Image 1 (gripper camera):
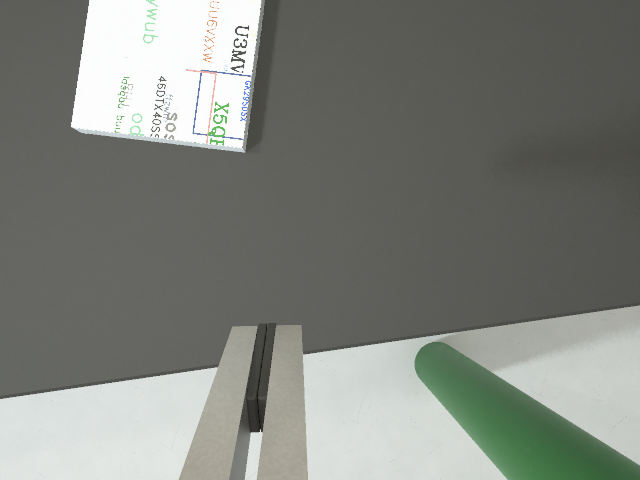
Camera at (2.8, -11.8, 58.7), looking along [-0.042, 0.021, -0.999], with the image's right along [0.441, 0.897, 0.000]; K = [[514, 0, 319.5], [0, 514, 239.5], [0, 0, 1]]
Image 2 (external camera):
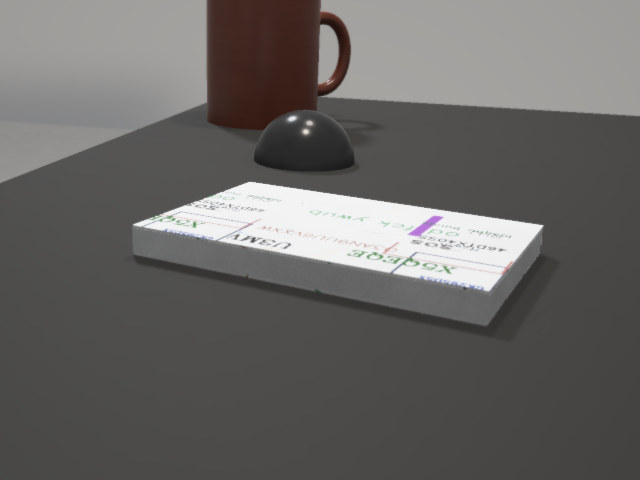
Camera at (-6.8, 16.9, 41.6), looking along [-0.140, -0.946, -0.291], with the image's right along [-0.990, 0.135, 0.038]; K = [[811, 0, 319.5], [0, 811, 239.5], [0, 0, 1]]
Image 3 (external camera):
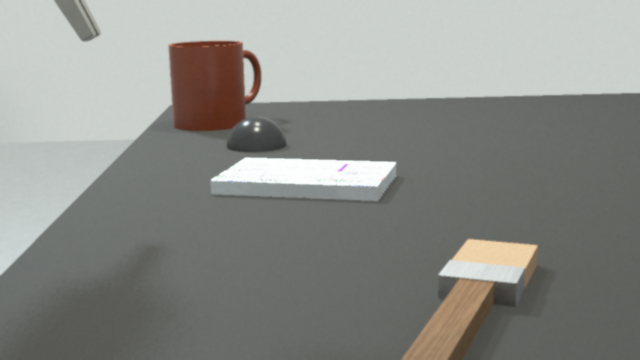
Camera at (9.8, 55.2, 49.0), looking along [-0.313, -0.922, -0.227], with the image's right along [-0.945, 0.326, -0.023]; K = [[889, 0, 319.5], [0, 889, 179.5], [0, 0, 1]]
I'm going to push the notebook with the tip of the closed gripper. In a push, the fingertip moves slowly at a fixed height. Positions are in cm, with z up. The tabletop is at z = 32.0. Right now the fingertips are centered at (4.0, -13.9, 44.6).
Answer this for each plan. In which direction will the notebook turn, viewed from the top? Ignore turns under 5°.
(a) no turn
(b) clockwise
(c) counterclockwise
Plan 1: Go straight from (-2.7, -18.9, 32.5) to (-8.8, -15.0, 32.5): a
